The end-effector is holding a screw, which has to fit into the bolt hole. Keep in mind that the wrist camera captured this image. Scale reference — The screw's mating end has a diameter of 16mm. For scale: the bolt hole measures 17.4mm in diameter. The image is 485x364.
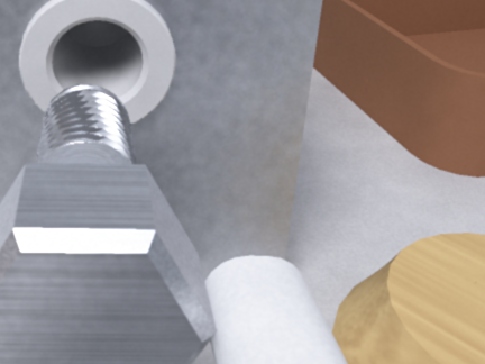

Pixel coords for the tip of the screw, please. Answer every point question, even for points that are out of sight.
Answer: (86, 123)
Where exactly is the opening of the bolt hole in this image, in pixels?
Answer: (97, 65)
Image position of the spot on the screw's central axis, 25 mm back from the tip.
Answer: (85, 193)
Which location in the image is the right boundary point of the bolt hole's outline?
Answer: (143, 64)
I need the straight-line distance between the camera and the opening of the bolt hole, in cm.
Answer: 13.3 cm
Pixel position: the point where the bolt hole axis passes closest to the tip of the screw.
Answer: (97, 91)
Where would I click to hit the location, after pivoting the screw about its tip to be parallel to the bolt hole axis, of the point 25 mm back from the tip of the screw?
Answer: (85, 209)
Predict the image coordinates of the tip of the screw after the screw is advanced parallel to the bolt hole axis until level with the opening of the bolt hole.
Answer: (86, 95)
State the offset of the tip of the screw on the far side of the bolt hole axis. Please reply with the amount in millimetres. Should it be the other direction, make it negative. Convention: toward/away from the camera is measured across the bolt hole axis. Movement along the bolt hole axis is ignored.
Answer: +7
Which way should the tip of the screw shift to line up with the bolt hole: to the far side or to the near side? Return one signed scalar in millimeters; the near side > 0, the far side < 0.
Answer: +7
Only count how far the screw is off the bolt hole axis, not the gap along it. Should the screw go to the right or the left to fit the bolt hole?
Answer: It should go to the right.
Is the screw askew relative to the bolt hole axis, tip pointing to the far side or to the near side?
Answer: Far side
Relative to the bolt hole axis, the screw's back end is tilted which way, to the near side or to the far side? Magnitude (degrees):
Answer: Near side, 6°
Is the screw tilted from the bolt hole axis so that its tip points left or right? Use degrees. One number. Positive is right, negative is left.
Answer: 0
